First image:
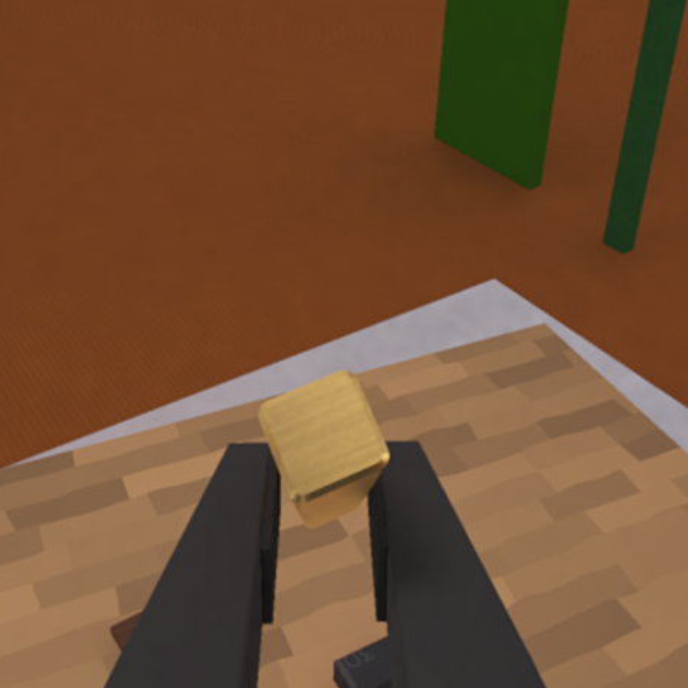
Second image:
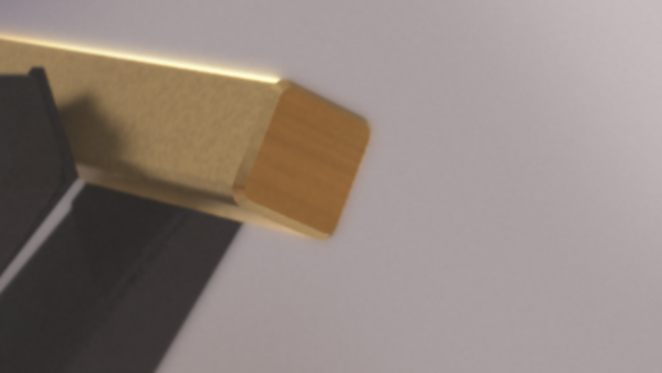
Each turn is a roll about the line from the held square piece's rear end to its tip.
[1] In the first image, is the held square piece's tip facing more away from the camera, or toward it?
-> Away
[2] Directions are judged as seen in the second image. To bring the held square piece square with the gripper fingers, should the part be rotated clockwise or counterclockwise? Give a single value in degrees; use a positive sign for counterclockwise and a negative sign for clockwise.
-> 22
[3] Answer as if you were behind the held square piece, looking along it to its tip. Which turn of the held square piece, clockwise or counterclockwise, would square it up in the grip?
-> Clockwise
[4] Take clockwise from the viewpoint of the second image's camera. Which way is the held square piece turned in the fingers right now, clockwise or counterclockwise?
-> Clockwise
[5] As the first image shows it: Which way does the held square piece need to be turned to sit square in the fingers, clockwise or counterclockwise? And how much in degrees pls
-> 22° clockwise
